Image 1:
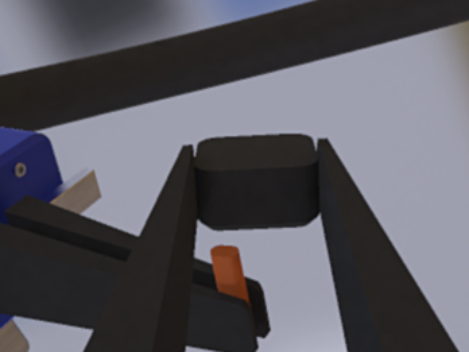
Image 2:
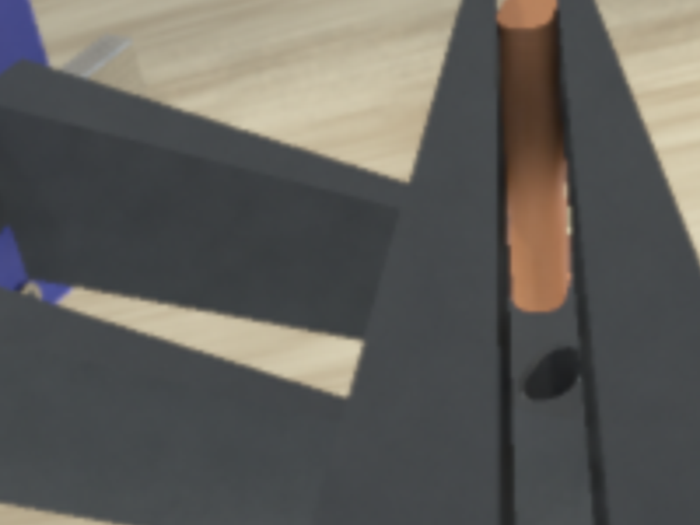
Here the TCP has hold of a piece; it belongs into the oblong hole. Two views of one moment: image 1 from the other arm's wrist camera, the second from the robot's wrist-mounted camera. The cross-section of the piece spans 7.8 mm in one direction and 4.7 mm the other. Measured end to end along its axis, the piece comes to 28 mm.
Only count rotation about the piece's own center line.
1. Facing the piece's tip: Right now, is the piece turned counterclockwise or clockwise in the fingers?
counterclockwise
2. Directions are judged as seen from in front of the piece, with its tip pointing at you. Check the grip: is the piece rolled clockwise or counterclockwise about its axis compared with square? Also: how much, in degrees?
11 deg counterclockwise
